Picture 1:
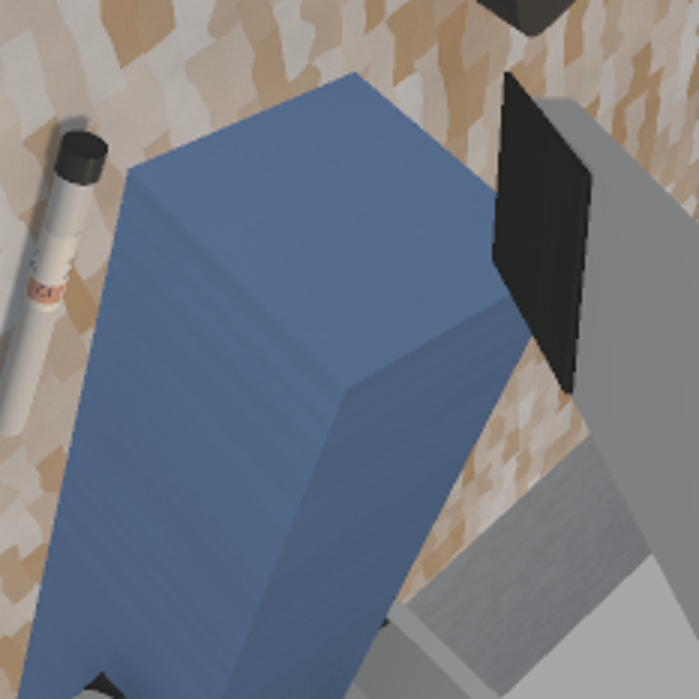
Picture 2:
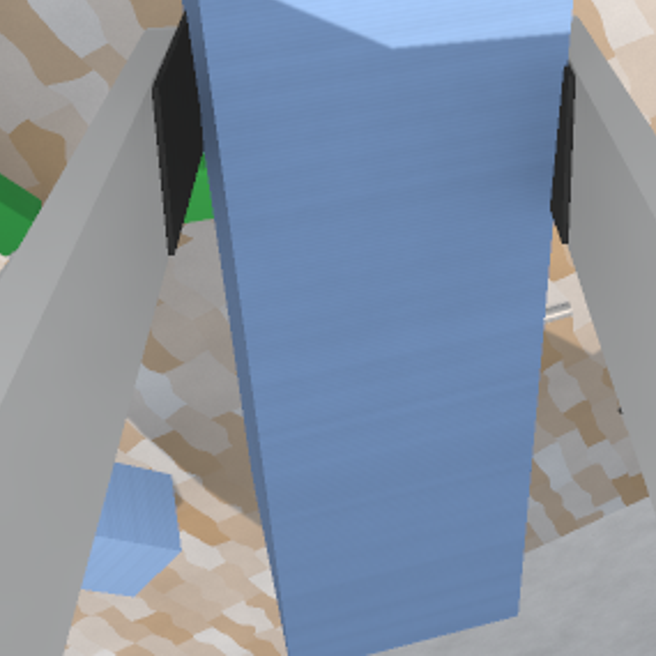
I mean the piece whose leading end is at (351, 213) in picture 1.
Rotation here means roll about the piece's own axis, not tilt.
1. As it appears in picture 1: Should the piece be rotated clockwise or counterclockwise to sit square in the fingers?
Counterclockwise
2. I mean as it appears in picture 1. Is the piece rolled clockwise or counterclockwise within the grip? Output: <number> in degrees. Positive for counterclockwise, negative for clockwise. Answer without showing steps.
-13
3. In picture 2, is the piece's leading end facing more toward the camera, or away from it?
Away
